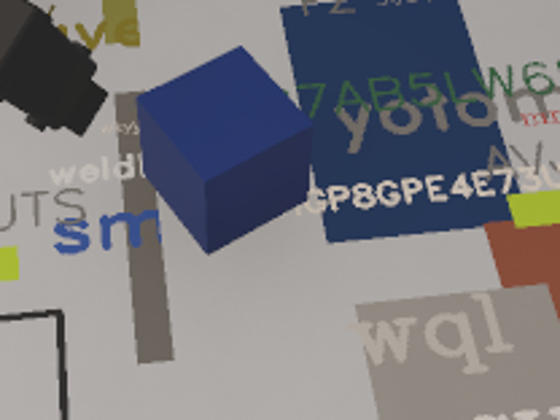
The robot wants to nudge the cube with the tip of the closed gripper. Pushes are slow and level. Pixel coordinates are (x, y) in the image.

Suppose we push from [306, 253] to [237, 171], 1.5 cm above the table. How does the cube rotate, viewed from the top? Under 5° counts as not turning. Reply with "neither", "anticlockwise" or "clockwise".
neither
